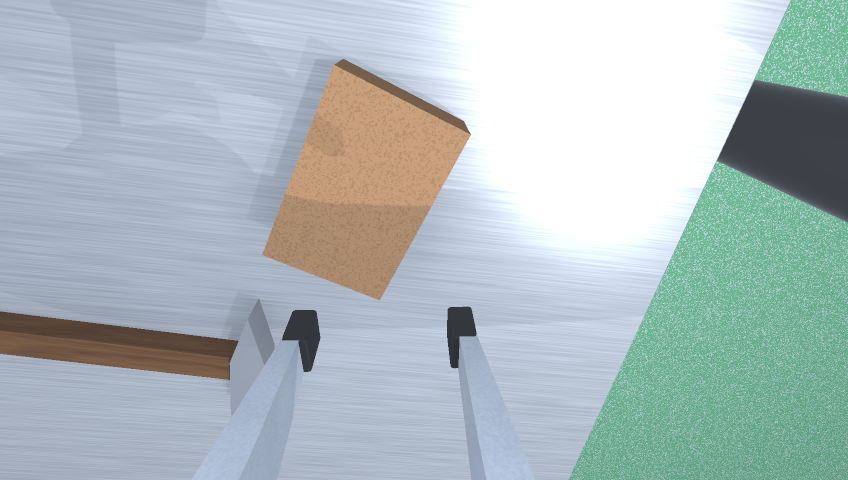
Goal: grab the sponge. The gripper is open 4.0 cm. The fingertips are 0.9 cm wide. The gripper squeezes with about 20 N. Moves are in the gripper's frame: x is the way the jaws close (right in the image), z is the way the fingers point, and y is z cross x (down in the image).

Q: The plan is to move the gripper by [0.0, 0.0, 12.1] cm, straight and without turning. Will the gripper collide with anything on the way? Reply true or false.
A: true

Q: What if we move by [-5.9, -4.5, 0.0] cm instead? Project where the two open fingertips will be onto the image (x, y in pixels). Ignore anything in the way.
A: [69, 192] and [224, 190]

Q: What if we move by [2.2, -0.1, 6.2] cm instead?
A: [395, 232] and [486, 230]
